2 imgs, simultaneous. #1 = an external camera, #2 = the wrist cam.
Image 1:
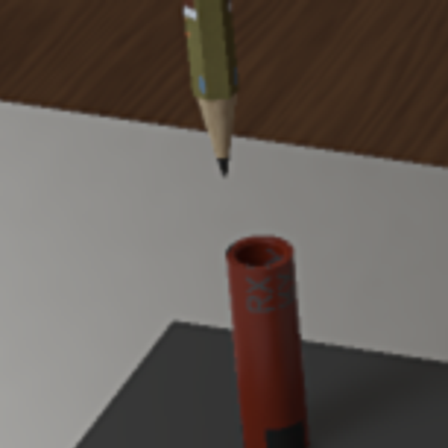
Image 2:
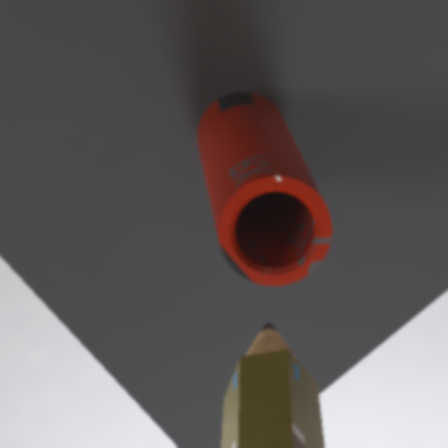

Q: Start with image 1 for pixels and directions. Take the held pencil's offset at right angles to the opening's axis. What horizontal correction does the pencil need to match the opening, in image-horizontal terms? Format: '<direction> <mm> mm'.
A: right 4.7 mm
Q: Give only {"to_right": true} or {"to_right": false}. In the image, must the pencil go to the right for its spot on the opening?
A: {"to_right": true}
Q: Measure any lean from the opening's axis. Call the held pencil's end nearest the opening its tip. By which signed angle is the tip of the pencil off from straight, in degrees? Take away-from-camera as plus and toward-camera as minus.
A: -6°
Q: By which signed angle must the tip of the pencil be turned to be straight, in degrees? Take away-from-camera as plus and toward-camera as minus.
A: +6°
